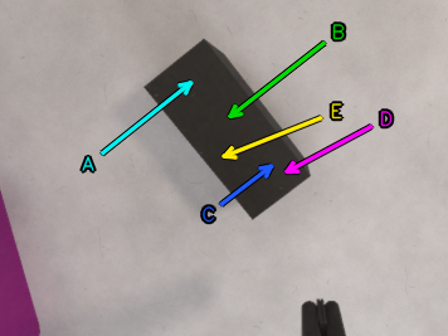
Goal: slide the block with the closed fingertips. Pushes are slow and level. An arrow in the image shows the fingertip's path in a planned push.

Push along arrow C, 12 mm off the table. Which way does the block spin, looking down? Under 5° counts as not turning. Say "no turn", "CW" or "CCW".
CCW
